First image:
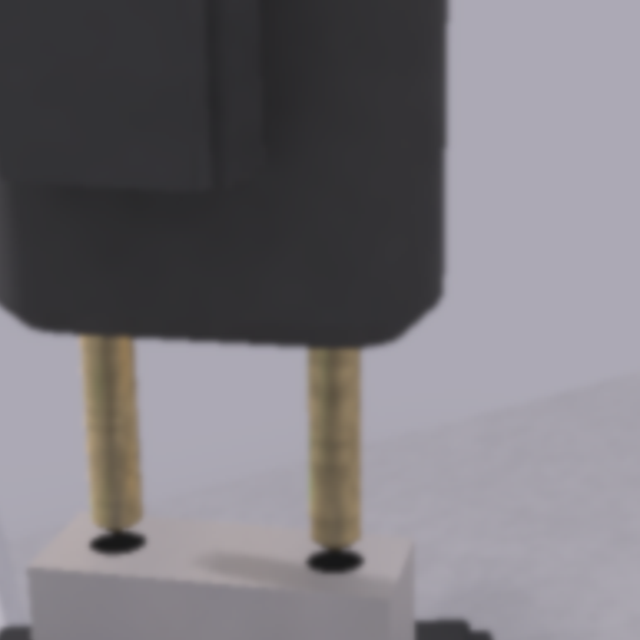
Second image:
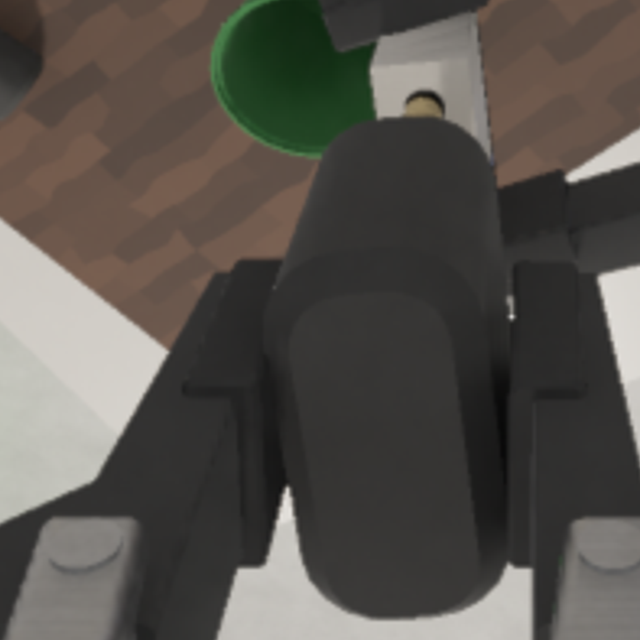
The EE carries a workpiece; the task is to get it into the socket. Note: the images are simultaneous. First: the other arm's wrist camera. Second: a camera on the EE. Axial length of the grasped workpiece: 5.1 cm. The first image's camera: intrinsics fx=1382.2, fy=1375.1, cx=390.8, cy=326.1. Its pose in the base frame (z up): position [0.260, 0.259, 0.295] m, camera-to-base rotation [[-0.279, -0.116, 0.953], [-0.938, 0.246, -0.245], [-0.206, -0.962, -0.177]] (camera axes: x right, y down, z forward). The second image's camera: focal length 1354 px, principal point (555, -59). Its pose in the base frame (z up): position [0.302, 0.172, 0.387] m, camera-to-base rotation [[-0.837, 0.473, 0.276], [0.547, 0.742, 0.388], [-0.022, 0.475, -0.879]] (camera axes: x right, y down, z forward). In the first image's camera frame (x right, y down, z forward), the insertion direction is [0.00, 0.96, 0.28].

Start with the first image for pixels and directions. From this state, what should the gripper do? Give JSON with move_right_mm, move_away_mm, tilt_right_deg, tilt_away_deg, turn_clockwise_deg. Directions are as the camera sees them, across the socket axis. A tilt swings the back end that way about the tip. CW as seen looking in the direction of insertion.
{"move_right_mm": -0.1, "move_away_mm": 0.0, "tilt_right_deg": 0, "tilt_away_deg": 0, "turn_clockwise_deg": 0}

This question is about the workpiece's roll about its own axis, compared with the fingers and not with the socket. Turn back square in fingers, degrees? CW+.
+6°

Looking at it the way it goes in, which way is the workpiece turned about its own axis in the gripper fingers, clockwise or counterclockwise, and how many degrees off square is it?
6° counterclockwise

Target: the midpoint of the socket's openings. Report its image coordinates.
(225, 551)

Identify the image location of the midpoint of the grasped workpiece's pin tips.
(225, 531)

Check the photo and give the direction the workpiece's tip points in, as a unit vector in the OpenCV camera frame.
[0.00, 0.96, 0.28]

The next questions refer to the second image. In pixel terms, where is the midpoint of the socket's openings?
(434, 181)

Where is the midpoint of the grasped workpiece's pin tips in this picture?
(432, 188)

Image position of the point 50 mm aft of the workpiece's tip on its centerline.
(388, 453)

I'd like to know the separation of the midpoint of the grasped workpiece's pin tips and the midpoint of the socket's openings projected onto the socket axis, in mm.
1.9 mm

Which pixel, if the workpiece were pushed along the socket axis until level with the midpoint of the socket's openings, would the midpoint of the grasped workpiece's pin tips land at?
(433, 181)

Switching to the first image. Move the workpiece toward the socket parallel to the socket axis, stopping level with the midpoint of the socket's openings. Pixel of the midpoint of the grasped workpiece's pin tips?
(226, 551)

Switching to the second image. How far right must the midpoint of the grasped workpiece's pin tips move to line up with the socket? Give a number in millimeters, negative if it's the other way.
0.1
